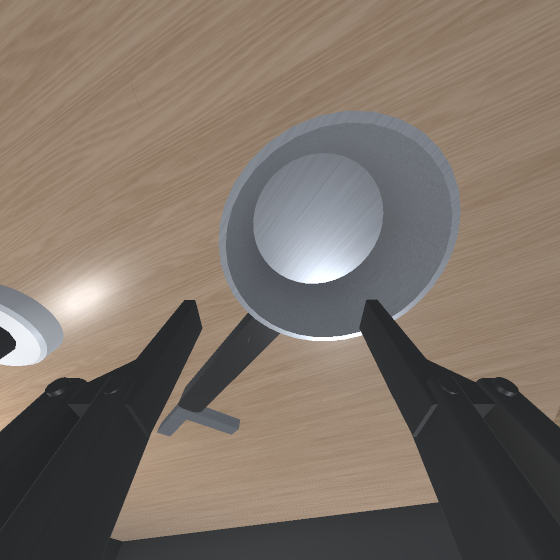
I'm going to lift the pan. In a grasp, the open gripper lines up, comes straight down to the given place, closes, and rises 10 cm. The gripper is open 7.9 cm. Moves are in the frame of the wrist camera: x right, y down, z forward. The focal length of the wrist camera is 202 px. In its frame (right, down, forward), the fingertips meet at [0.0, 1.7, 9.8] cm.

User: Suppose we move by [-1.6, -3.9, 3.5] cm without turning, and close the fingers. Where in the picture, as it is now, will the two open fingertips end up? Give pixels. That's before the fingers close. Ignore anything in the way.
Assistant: [195, 246] and [316, 246]

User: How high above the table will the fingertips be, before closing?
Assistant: 2.8 cm

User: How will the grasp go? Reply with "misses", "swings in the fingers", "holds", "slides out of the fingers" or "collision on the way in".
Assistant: holds

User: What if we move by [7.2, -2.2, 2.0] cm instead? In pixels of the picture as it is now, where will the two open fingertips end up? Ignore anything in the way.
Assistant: [336, 271] and [472, 271]

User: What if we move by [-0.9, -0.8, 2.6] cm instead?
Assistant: [201, 294] and [330, 294]
